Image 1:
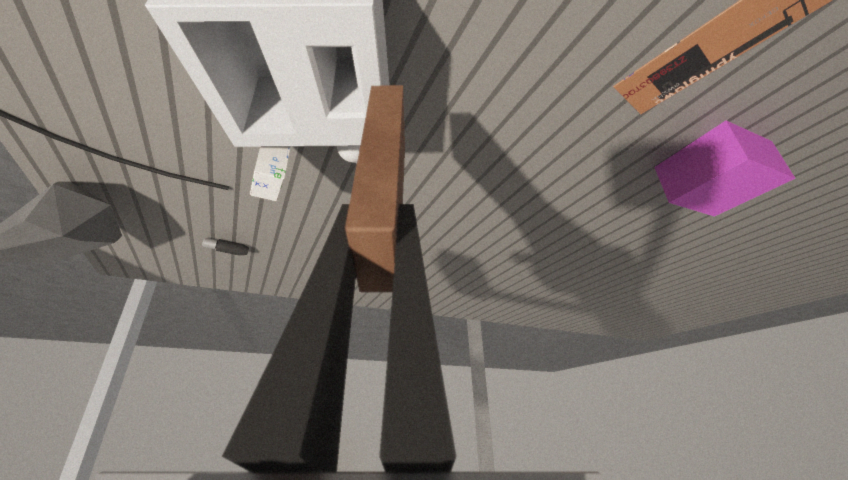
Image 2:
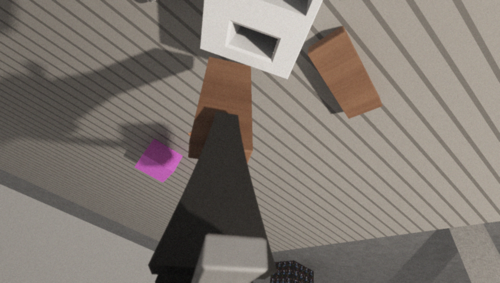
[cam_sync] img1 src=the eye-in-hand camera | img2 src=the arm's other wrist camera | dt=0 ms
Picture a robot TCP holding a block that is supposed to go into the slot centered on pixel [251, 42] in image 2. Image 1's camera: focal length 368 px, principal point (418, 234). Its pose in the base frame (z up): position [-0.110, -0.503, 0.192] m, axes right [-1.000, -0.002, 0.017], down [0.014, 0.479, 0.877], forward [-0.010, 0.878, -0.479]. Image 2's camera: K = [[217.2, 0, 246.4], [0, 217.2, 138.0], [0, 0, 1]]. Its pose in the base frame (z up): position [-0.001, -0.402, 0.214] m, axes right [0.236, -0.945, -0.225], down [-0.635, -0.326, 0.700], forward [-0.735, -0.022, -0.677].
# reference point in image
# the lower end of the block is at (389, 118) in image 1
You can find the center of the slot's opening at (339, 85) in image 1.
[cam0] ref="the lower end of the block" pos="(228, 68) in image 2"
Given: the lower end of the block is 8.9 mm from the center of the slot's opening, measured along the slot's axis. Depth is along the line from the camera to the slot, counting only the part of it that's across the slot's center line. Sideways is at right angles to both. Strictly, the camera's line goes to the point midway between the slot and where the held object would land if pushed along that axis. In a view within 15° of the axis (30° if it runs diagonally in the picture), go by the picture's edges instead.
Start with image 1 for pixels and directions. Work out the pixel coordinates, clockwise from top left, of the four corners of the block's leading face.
(373, 86), (401, 86), (403, 146), (379, 146)

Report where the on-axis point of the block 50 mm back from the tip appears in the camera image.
(382, 186)

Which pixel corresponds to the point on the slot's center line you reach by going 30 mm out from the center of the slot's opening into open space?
(333, 133)

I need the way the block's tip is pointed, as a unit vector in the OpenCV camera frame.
[0.00, -0.75, 0.67]

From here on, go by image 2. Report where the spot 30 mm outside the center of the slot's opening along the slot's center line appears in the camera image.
(242, 60)

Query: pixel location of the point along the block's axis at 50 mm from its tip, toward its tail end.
(224, 109)

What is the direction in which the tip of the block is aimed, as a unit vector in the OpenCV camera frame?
[0.00, -0.75, 0.67]

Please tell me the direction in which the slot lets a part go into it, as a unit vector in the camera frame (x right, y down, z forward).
[0.23, -0.70, 0.68]

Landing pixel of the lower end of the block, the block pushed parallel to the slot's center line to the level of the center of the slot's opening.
(231, 63)

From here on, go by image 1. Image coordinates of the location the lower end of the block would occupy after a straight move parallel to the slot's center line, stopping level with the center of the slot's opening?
(389, 105)

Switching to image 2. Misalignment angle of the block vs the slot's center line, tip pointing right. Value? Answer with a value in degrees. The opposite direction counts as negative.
-12

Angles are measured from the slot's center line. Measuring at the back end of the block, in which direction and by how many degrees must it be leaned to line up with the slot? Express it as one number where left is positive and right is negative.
+12°

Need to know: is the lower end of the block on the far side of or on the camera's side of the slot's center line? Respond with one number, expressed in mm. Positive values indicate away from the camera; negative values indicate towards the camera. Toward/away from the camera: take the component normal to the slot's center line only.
24.9

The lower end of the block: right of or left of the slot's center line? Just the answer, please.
Left

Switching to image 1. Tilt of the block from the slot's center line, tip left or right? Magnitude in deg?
Right, 3°

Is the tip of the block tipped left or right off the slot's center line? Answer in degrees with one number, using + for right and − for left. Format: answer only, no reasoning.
3
